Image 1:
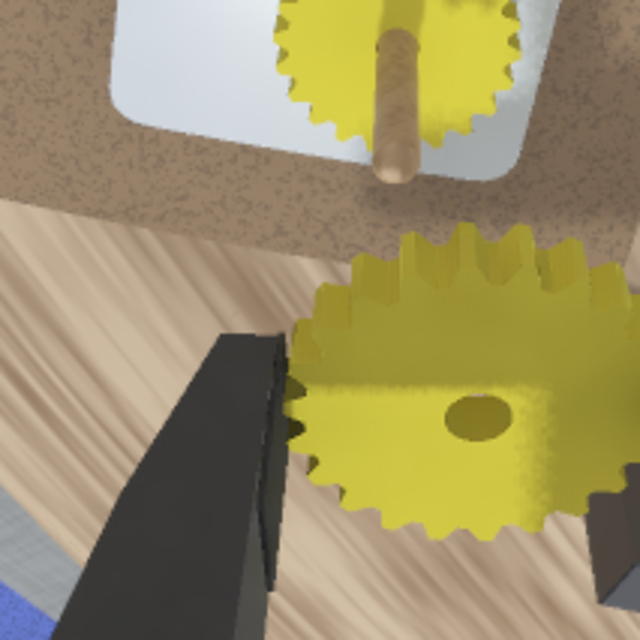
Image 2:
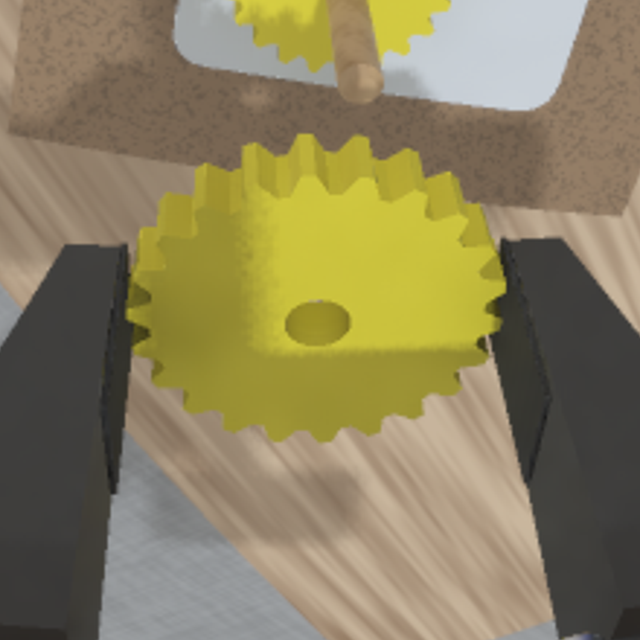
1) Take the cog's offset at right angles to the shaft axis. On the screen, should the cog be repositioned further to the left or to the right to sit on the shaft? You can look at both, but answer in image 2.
It should be repositioned further to the right.
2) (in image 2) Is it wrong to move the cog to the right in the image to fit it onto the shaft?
No
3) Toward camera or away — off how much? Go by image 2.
2.0 mm toward the camera.
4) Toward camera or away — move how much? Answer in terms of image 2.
2.0 mm away from the camera.
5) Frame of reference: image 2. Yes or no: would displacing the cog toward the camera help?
No
